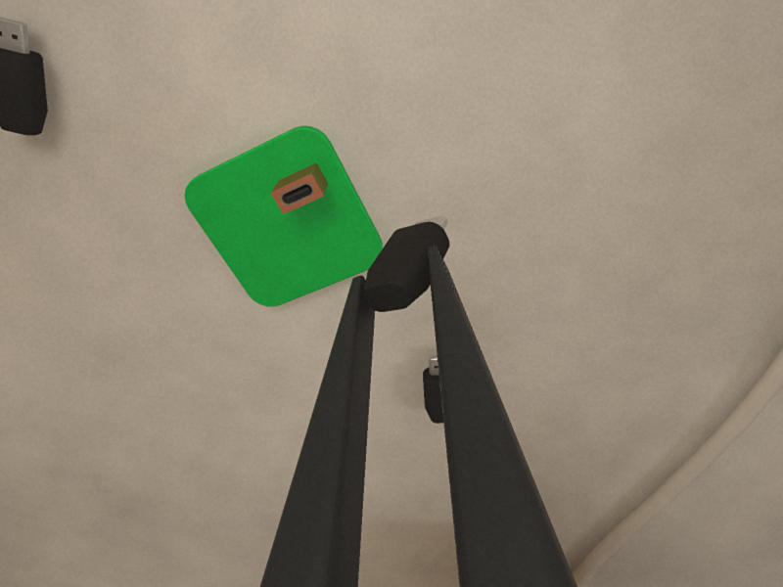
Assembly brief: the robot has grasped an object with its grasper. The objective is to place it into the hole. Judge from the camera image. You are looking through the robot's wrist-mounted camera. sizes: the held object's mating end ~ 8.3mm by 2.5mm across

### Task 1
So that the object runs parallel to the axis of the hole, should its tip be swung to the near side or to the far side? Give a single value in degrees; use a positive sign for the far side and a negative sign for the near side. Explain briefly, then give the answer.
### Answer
Tip at [431, 223]
20 mm back along its center line: [399, 275]
If it were straight, that would be at [434, 266]
The difference has a component of 20.6 px to the far side
At about 4.63 px/mm, that's 20.6 / 4.63 = 4.4 mm
Its back end leans asin(4.4 / 20) = 13° that way, so its tip points to the near side
Answer: 13
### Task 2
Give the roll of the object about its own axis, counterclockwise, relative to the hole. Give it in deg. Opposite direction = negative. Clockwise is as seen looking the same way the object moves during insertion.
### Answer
0
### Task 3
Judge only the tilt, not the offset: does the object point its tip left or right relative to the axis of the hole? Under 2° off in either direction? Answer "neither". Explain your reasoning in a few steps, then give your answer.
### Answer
Tip at [431, 223]
20 mm back along its center line: [399, 275]
If it were straight, that would be at [434, 266]
The difference has a component of 29.4 px left
At about 5.18 px/mm, that's 29.4 / 5.18 = 5.7 mm
Its back end leans asin(5.7 / 20) = 17° that way, so its tip points right
Answer: Right
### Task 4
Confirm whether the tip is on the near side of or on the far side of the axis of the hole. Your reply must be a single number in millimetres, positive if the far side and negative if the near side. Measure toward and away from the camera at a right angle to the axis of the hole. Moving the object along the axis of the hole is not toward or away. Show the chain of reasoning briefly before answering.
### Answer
Tip at [431, 223], hole at [297, 194]
Gap along the axis ≈ 24.8 mm
Pushed straight in, it lands at [428, 184]
Its miss has a component of 40.2 px to the near side
Scale that way ≈ 3.62 px/mm
Offset = 40.2 / 3.62 = 11.1 mm
Answer: -11.1
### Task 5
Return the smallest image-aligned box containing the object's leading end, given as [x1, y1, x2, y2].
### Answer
[414, 215, 448, 230]
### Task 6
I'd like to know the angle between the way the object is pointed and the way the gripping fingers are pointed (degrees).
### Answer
21
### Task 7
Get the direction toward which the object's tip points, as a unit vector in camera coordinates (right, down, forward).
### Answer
[0.36, -0.60, 0.71]
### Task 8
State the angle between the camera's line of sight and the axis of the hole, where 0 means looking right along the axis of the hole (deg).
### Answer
24
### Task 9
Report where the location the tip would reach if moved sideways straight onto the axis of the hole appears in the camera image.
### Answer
[277, 233]
